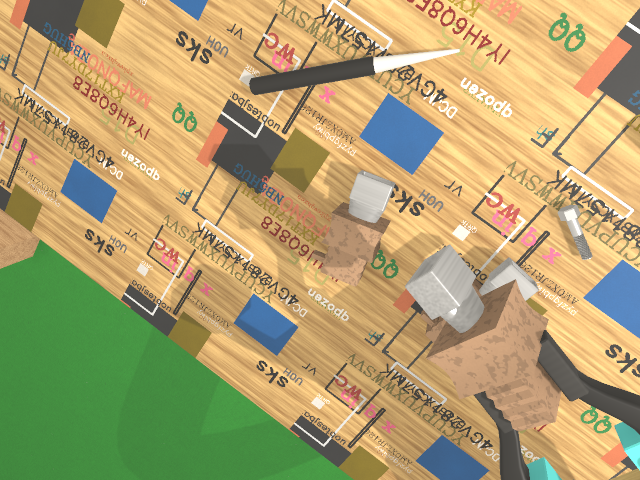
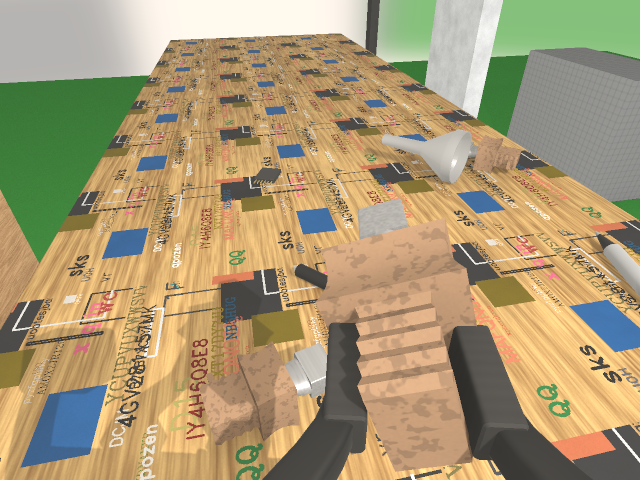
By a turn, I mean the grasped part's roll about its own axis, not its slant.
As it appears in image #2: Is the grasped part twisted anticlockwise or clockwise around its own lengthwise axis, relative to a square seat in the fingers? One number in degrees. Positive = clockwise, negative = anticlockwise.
-18
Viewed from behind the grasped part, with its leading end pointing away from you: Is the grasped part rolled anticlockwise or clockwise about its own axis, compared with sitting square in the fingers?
anticlockwise
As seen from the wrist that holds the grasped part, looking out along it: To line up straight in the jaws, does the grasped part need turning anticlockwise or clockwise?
clockwise
